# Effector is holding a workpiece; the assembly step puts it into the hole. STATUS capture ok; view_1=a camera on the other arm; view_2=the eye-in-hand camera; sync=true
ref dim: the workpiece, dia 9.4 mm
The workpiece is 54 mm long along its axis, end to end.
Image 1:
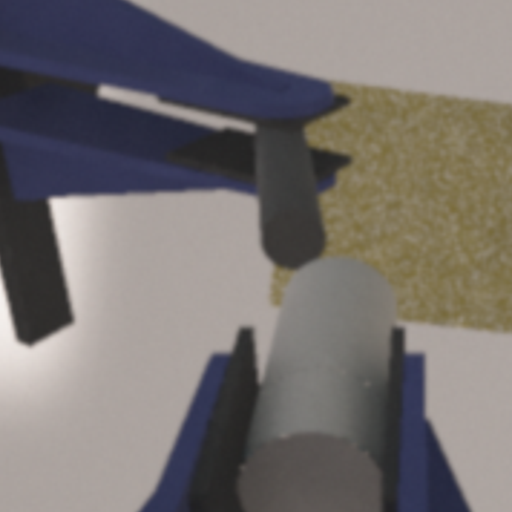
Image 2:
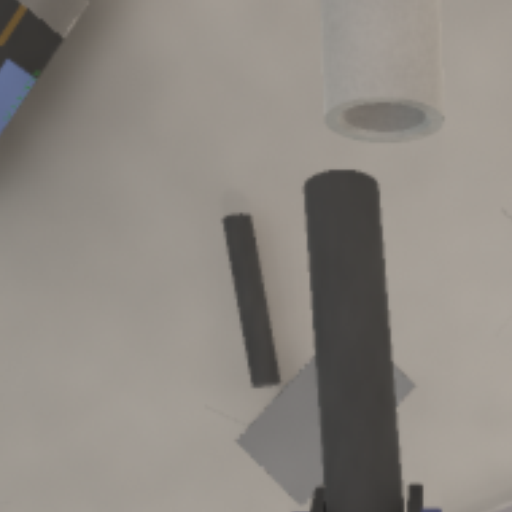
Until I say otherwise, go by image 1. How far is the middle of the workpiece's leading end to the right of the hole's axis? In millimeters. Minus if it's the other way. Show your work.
Tip at (293, 239), hole at (339, 308)
Gap along the axis ≈ 10.7 mm
Pushed straight in, it lands at (284, 274)
Its miss has a component of 60.5 px left
Scale that way ≈ 7.49 px/mm
Offset = 60.5 / 7.49 = 8.1 mm
Final answer: -8.1
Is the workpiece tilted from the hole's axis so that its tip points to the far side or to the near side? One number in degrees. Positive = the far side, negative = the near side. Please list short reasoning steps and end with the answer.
Tip at (293, 239)
50 mm back along its center line: (280, 137)
If it were straight, that would be at (323, 121)
The difference has a component of 24.0 px to the far side
At about 5.21 px/mm, that's 24.0 / 5.21 = 4.6 mm
Its back end leans asin(4.6 / 50) = 5° that way, so its tip points to the near side
Final answer: -5
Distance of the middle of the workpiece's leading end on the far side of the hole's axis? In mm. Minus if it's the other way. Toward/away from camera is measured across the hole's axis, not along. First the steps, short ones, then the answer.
Image 1: tip at (293, 239), hole at (339, 308)
Image 2: tip at (341, 187), hole at (384, 121)
Let g be the gap along the axis, d the offset away from image 1's camera, and s the offset to the right in image 1
s ≈ -8.1 mm
In image 1 it looks 8.6 mm out along the axis: 0.49 g - 0.87 d - 0.05 s = 8.6
In image 2 it looks 7.7 mm out along the axis: 0.94 g - 0.1 d + 0.34 s = 7.7
Solving: g = 10.8 mm, d = -3.4 mm
Final answer: -3.4
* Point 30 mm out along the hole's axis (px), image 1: (353, 216)
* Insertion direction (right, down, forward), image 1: [0.02, 0.54, -0.84]
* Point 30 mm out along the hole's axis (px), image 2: (391, 350)
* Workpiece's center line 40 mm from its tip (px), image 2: (364, 503)
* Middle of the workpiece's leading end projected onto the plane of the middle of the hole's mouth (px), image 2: (338, 100)
